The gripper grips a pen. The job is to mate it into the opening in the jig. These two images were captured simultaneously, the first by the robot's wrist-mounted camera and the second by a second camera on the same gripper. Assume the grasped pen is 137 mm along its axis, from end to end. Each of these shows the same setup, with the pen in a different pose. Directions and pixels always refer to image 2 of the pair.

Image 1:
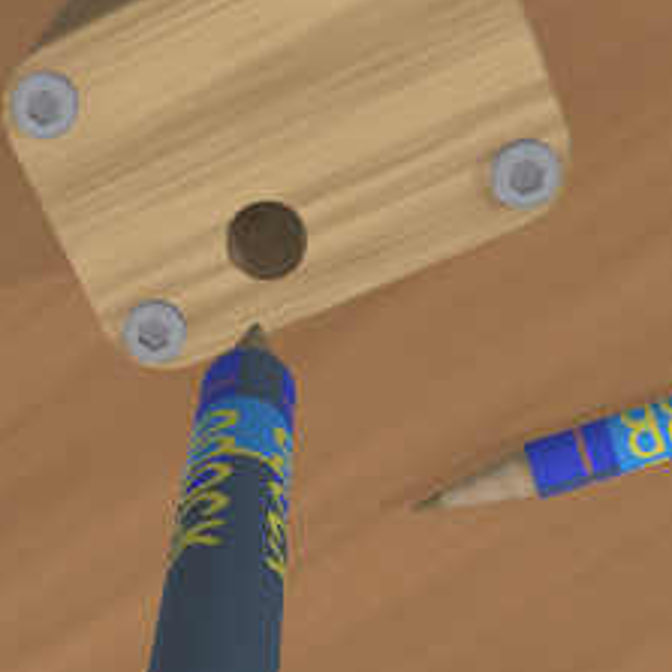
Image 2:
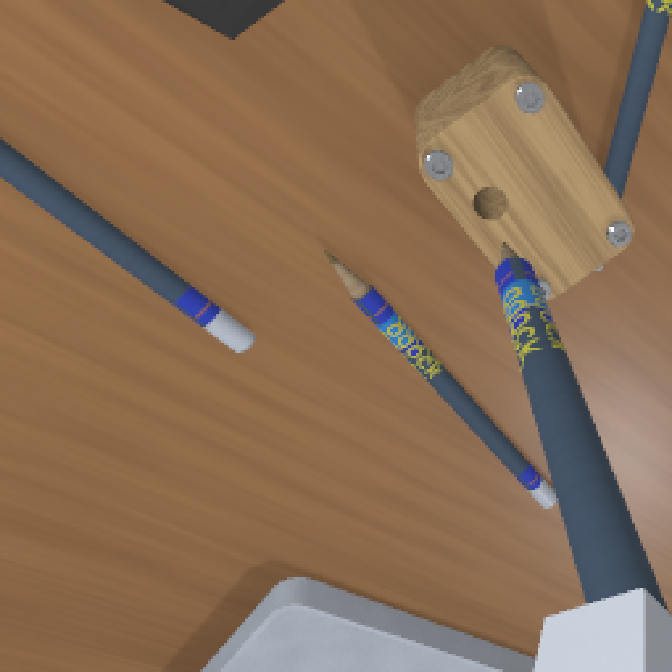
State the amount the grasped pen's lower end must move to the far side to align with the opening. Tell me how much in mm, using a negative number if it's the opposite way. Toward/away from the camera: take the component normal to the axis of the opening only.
0.0
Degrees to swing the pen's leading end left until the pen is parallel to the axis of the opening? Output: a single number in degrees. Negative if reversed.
0

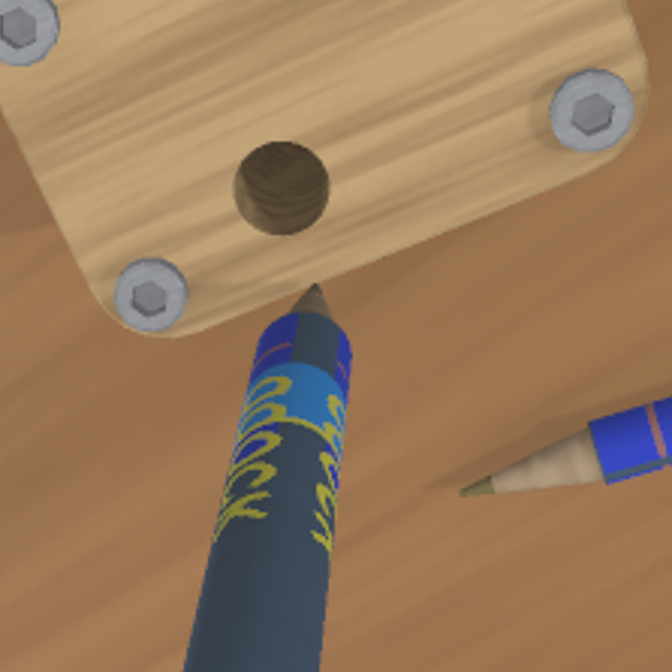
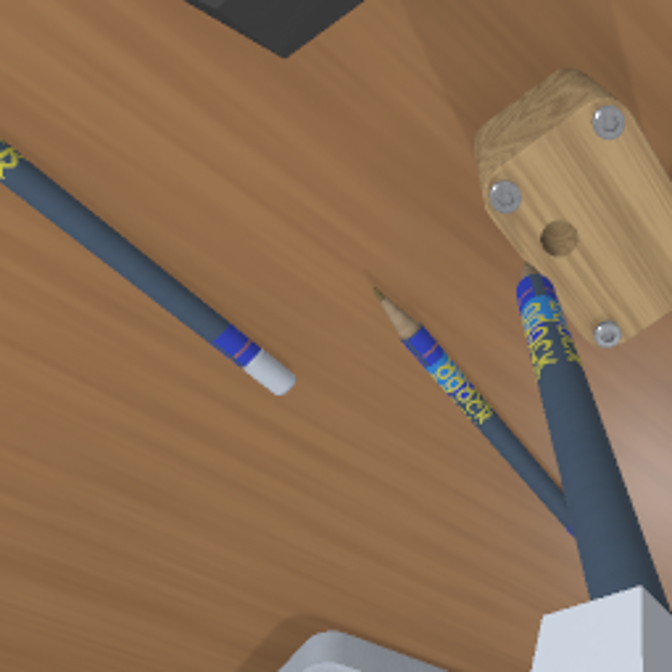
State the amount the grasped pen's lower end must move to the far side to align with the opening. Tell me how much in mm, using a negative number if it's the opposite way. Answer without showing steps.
-2.0
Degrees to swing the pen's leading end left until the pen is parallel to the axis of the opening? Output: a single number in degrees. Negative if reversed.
0
